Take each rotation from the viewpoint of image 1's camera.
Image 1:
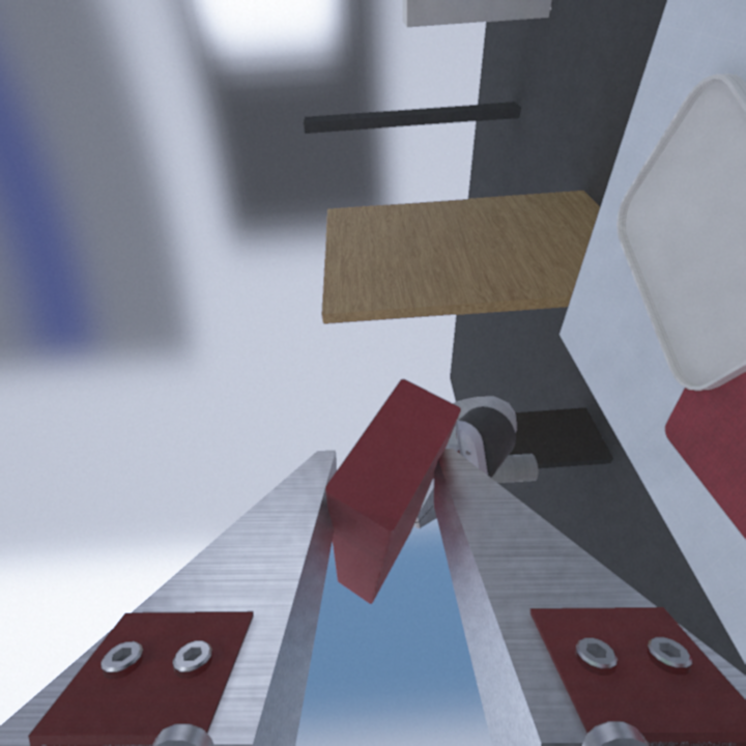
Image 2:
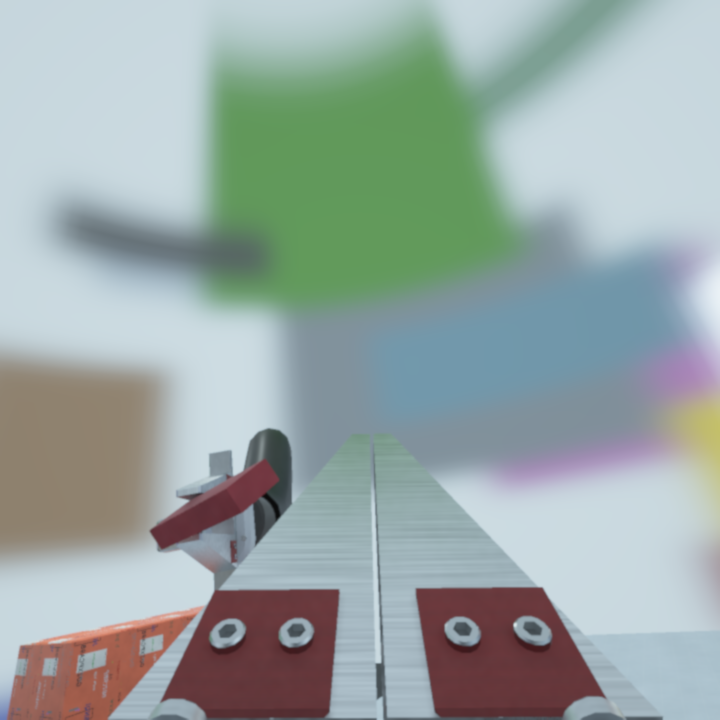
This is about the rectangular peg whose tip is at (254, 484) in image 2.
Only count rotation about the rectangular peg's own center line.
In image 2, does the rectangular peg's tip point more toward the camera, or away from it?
toward

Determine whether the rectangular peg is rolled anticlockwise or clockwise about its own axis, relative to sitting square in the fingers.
clockwise

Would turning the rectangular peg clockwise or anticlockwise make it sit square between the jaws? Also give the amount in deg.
31.6° anticlockwise
